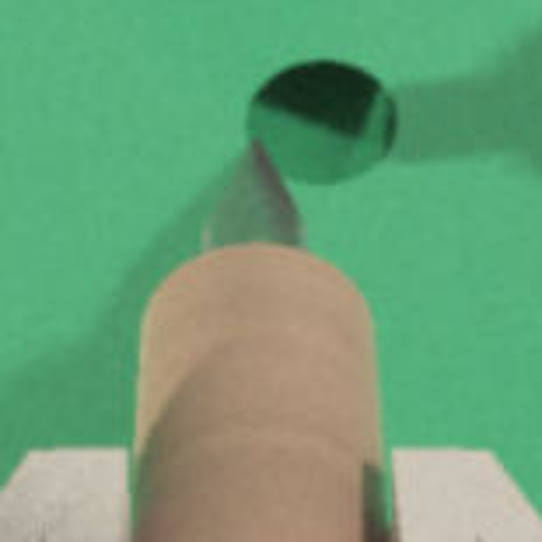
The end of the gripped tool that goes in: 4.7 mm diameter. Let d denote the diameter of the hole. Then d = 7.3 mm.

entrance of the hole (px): (321, 123)
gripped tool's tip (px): (255, 145)
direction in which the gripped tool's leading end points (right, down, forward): [0.03, -0.42, 0.91]
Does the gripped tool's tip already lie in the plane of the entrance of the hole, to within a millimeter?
yes
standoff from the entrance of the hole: 0.2 mm
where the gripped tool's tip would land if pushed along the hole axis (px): (255, 143)
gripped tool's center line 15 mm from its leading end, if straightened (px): (264, 354)
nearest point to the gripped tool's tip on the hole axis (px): (321, 125)
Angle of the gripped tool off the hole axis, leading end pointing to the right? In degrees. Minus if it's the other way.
+1
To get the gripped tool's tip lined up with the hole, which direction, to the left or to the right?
right
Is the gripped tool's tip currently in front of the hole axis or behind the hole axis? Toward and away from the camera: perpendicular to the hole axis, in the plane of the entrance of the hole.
behind
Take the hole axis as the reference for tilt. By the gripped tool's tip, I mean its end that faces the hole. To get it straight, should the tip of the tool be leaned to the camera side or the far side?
Lean it 2° to the camera side.
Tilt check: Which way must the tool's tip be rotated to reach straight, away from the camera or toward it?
The tip must be rotated 2° toward the camera.
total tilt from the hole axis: 2°
